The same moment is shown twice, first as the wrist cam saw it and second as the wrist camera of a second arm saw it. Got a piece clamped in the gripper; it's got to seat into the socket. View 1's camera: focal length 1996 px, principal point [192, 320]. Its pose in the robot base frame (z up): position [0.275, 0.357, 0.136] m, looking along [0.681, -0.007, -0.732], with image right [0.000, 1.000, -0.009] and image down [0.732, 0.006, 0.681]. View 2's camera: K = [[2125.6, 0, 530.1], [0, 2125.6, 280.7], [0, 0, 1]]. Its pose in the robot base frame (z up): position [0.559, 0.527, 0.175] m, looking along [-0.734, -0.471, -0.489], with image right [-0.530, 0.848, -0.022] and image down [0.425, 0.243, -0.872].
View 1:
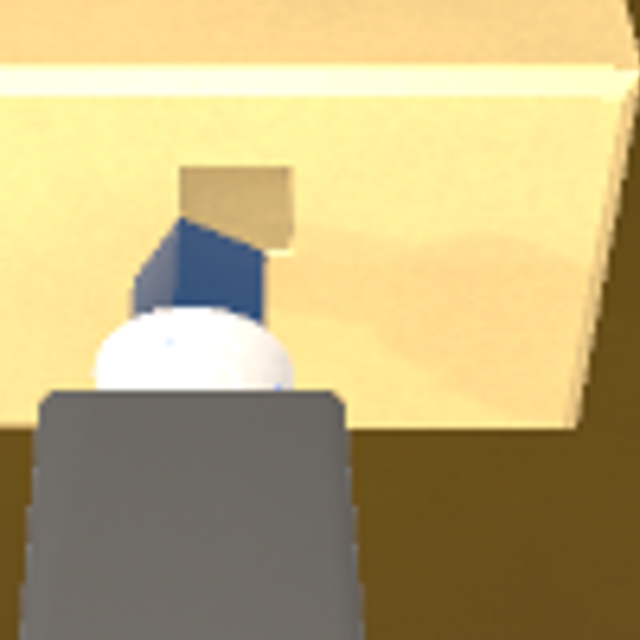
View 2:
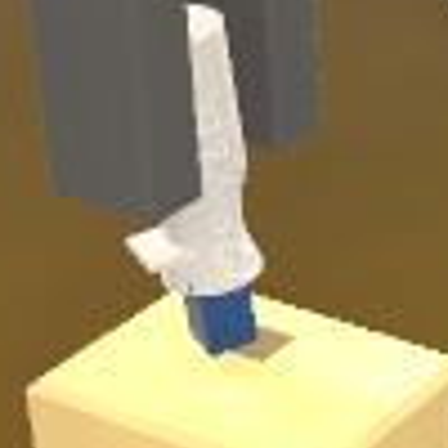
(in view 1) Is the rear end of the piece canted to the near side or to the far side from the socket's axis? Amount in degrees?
Far side, 3.5 deg
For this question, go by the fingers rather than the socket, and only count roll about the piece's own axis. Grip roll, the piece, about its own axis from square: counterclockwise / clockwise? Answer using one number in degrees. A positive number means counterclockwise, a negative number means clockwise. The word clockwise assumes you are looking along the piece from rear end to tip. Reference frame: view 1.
-28.0
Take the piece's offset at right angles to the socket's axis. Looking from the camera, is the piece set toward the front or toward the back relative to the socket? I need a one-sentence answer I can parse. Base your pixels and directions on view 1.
It is set toward the back.
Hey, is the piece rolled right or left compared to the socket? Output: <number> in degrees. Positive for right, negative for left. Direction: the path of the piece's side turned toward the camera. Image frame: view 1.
27.9
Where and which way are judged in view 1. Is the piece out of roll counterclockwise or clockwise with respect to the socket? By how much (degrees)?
Clockwise, 27.9 deg
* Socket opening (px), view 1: [237, 210]
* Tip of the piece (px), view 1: [200, 262]
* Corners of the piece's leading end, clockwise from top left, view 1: [179, 213], [267, 250], [219, 309], [133, 275]
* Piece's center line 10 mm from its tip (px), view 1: [194, 365]
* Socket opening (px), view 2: [257, 341]
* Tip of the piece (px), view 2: [224, 338]
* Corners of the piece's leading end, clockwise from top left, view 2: [190, 335], [238, 318], [258, 341], [210, 358]
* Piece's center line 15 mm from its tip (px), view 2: [207, 244]
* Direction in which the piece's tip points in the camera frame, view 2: [0.08, 0.85, 0.52]
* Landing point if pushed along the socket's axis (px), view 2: [225, 348]
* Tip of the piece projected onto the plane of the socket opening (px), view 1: [200, 248]
